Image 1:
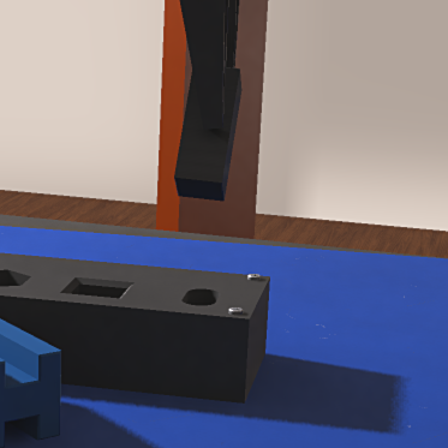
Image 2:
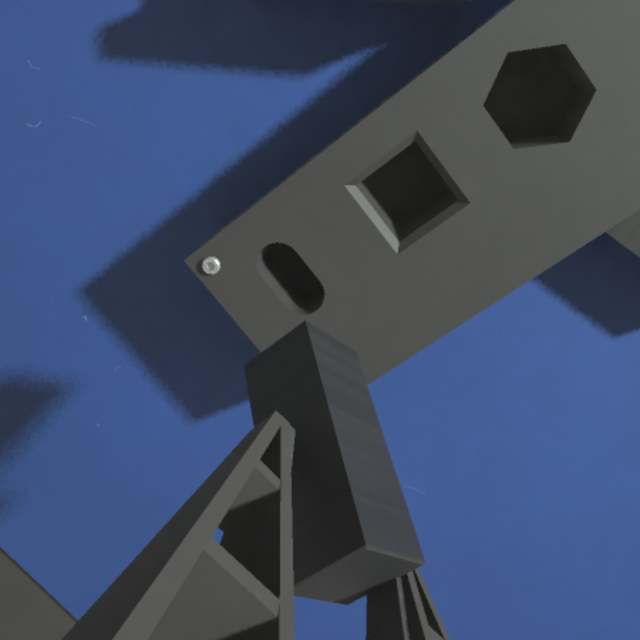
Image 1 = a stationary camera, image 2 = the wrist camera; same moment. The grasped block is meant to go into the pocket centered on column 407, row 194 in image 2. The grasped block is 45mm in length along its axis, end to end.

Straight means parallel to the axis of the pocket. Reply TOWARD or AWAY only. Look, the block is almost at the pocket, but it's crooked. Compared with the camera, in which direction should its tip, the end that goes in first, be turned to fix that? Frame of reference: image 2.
AWAY
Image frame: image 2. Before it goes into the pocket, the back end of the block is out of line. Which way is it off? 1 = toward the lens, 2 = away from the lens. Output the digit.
2
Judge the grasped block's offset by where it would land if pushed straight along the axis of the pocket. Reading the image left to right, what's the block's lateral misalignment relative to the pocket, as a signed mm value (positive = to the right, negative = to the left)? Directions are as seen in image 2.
-15.2 mm
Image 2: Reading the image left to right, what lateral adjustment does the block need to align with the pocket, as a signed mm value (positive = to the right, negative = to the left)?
+15.2 mm
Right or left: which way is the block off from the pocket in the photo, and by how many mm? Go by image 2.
Left, 15.2 mm
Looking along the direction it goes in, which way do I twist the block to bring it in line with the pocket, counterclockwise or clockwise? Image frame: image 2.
Twist it 3° clockwise.
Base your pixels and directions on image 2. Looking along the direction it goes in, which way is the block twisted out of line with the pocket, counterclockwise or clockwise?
It's twisted 3° counterclockwise out of line.
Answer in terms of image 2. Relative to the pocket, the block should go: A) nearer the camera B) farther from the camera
A
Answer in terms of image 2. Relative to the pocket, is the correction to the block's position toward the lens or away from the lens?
Toward the lens
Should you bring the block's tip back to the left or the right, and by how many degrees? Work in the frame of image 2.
The right, 24°
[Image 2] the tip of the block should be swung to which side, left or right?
right
